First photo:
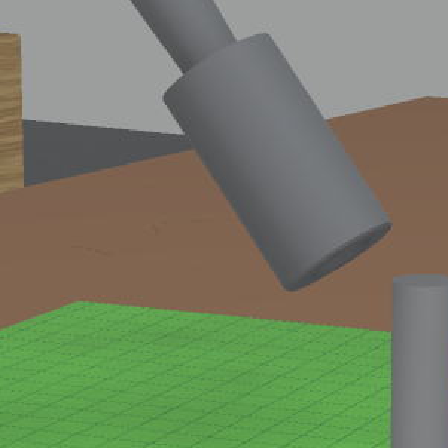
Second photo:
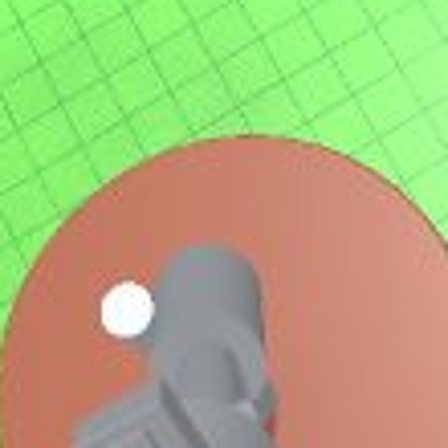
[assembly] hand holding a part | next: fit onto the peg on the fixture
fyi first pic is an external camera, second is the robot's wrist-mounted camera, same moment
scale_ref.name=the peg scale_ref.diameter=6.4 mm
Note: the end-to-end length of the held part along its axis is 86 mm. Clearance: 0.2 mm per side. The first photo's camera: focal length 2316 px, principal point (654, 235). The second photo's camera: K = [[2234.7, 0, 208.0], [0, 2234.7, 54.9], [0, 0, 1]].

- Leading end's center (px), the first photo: (340, 258)
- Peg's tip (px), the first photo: (424, 280)
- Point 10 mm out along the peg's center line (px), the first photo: (425, 182)
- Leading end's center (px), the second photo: (208, 293)
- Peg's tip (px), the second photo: (126, 310)
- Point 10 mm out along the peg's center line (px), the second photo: (97, 289)
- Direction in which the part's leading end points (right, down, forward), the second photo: [0.00, -0.24, 0.97]
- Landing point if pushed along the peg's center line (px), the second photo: (217, 300)
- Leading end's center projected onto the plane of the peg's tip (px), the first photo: (340, 295)

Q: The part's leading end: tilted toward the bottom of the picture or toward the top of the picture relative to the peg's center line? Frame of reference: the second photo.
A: Up

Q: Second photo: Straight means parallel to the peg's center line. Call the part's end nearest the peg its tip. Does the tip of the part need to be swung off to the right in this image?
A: Yes.

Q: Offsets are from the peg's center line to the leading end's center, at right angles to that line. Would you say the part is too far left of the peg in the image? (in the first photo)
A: Yes

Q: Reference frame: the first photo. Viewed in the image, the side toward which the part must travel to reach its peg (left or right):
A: Right

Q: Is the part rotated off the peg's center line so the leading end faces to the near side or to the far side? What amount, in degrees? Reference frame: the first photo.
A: Near side, 19°
